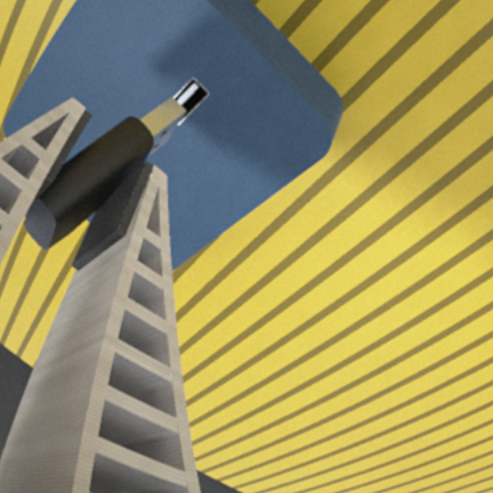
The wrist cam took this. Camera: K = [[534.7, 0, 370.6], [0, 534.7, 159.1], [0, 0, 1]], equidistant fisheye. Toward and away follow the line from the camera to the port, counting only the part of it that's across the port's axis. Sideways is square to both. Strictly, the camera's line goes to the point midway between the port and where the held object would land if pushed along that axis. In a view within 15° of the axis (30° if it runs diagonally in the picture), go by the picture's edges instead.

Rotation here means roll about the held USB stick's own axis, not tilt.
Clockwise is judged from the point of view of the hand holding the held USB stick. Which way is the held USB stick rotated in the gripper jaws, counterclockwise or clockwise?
counterclockwise

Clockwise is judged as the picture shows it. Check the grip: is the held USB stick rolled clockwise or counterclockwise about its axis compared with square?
counterclockwise

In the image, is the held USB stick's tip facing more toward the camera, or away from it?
away

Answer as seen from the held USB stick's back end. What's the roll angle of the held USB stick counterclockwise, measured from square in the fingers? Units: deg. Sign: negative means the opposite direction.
16
